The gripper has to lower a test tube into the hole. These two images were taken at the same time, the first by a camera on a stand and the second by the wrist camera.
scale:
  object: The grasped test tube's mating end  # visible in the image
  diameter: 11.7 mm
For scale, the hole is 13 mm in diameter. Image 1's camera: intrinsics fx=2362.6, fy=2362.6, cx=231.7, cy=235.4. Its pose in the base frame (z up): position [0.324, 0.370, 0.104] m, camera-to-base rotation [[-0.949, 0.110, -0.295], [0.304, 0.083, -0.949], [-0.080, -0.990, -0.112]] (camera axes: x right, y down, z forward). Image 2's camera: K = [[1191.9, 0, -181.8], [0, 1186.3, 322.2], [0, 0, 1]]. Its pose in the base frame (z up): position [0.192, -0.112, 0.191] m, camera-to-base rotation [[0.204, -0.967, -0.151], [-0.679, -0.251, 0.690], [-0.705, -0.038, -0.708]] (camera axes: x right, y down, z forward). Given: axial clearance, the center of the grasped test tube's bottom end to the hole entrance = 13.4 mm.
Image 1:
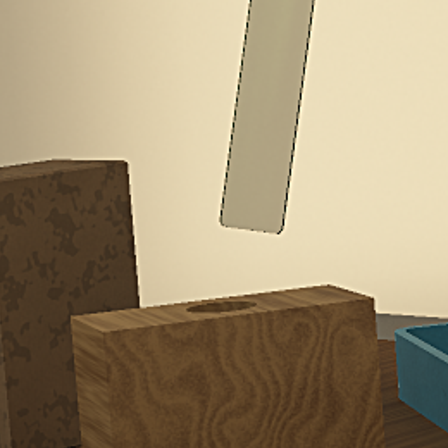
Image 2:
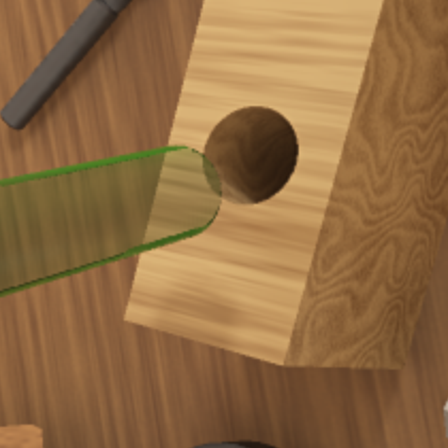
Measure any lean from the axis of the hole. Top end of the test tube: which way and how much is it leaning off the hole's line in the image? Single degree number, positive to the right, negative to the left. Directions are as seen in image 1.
12°

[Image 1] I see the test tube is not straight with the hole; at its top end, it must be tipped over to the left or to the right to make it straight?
It must be tipped to the left.

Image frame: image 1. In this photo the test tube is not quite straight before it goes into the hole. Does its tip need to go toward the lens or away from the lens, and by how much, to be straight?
Away from the lens, 6°

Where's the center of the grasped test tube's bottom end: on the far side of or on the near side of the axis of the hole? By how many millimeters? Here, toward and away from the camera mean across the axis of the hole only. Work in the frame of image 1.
far side, 1 mm

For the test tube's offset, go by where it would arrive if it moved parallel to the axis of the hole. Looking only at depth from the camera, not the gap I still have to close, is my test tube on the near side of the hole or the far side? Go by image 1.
It's on the far side.

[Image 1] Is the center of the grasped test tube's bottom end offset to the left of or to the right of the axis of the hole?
right
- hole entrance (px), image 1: (221, 307)
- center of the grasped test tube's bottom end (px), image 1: (250, 230)
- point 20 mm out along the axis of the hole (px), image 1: (212, 198)
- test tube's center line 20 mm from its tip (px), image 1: (265, 121)
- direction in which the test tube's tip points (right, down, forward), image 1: [-0.14, 0.99, 0.00]
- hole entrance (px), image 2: (249, 155)
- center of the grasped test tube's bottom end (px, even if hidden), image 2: (180, 191)
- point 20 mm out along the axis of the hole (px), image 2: (173, 132)
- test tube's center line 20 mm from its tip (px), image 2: (91, 214)
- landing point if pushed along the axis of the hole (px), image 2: (230, 203)
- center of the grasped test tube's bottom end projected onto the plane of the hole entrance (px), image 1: (256, 303)
